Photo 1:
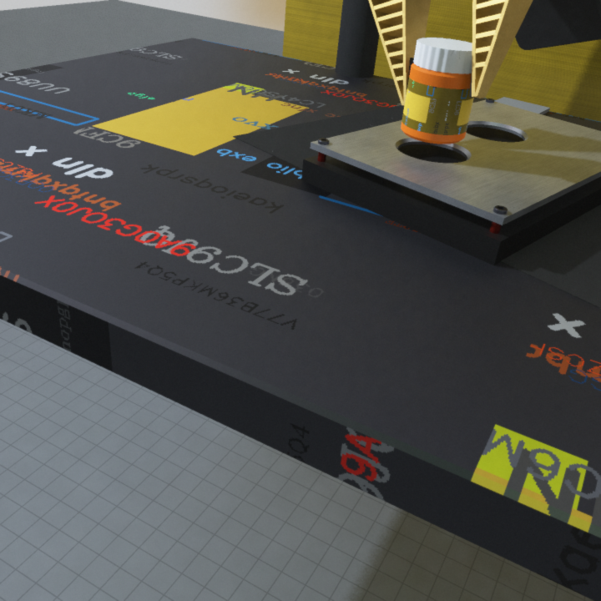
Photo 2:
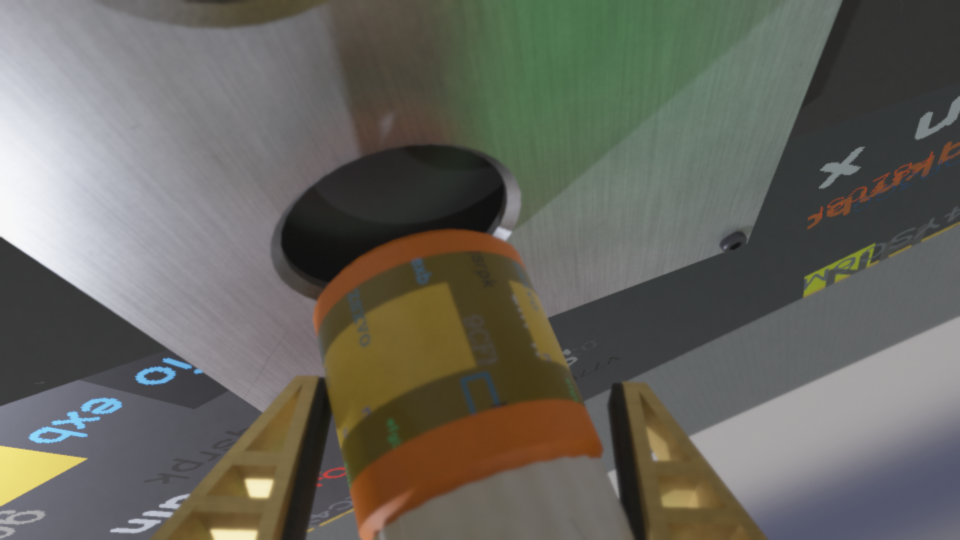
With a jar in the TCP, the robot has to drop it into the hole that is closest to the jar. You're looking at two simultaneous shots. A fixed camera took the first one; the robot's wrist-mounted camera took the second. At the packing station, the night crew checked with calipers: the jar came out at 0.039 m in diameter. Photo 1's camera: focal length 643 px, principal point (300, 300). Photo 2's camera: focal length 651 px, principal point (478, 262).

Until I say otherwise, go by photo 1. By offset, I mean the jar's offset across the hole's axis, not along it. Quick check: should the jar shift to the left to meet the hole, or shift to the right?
It should shift to the right.
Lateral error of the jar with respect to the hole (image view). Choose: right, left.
Left
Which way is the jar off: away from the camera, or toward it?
toward
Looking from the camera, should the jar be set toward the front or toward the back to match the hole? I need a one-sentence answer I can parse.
It should be set toward the back.
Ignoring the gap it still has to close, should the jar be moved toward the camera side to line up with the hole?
No
